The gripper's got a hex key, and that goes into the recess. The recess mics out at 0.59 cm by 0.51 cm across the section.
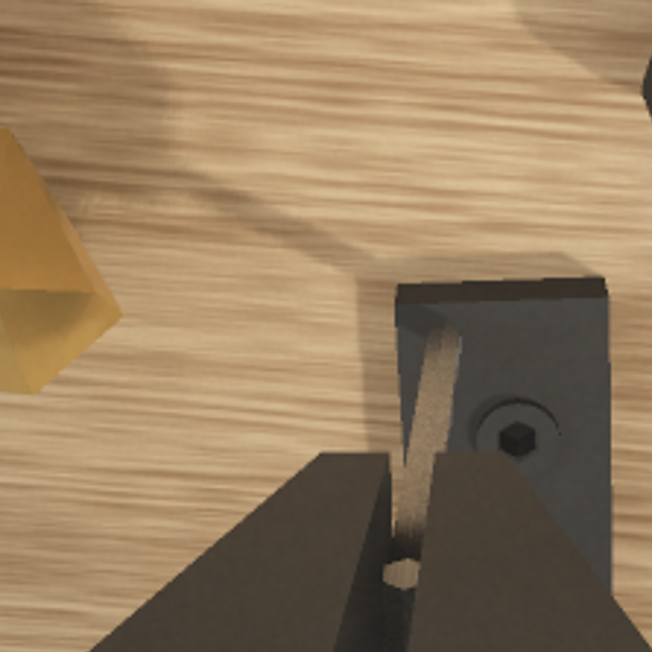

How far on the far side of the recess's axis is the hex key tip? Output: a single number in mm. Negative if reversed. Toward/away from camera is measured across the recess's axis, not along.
-16.1
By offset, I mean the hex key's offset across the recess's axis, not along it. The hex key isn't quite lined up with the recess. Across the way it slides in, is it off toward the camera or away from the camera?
toward
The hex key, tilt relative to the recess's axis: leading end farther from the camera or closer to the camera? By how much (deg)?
1 degree closer
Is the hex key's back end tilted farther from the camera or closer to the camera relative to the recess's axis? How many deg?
1 degree farther
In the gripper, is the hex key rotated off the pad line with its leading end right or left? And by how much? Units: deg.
2 degrees right
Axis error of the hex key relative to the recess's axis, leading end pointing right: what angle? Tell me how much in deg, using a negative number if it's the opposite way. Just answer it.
+2
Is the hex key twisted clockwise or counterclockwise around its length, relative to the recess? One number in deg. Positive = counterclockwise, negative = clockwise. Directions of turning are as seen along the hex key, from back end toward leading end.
-2
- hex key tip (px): [445, 338]
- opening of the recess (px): [518, 441]
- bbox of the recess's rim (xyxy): [500, 424, 536, 459]
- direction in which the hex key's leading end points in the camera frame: [0.06, -0.30, 0.95]
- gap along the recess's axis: 0.2 mm
